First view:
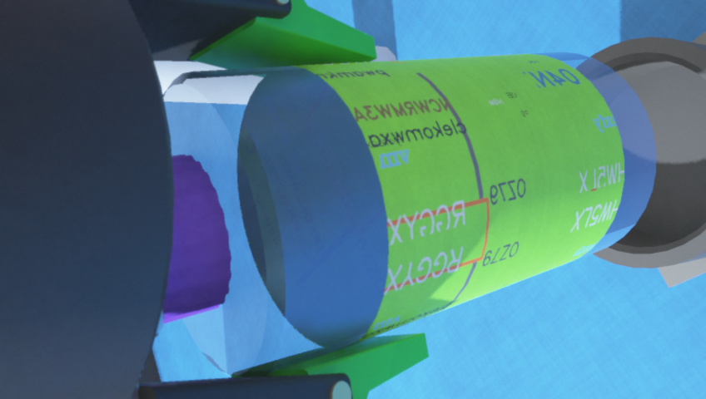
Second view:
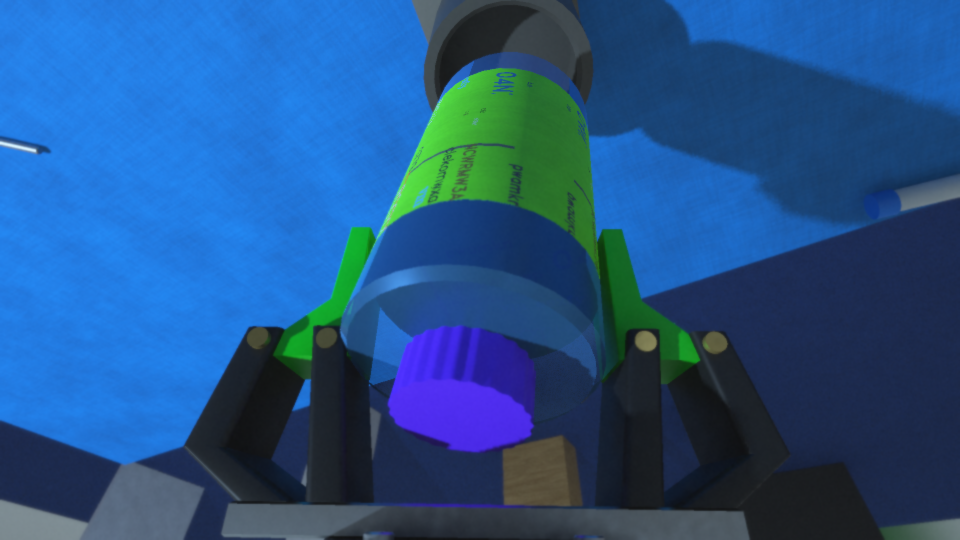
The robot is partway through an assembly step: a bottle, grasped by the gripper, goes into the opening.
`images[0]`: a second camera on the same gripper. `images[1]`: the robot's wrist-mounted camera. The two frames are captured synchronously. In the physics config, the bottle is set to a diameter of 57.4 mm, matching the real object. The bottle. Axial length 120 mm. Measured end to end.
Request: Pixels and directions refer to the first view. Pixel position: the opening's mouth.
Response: (631, 154)

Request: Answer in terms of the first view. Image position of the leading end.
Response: (560, 155)

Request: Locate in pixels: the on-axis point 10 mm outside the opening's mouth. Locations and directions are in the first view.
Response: (614, 155)

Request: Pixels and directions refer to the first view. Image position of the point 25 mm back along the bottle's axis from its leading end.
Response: (501, 167)

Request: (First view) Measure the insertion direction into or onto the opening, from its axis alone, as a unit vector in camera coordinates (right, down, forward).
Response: [0.82, -0.06, 0.57]

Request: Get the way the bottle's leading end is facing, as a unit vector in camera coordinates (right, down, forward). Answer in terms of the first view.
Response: [0.81, -0.17, 0.56]

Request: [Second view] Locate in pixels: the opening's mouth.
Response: (507, 82)

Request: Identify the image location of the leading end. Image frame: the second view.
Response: (510, 128)

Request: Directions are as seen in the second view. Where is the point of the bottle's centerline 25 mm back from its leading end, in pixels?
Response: (504, 163)

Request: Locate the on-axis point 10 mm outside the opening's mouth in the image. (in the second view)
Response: (508, 92)

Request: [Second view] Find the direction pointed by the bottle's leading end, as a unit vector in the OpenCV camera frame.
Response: [0.13, -0.69, 0.71]

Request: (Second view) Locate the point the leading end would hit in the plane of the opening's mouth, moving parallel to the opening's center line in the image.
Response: (507, 85)

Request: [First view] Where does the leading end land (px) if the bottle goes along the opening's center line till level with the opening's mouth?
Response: (634, 153)

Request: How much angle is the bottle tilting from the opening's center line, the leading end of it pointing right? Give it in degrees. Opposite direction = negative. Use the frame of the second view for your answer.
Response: 6

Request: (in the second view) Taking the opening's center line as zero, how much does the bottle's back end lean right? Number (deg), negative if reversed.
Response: -6

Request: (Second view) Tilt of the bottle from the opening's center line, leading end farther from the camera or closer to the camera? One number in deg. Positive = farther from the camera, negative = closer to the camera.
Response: 2

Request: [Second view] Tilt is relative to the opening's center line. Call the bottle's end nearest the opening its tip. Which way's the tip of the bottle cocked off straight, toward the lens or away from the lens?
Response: Away

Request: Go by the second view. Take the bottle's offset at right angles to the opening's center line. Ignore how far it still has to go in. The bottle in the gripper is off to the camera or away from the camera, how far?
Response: Away from the camera, 1.1 mm.

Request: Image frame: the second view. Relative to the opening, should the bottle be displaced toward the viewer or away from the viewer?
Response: Toward the viewer
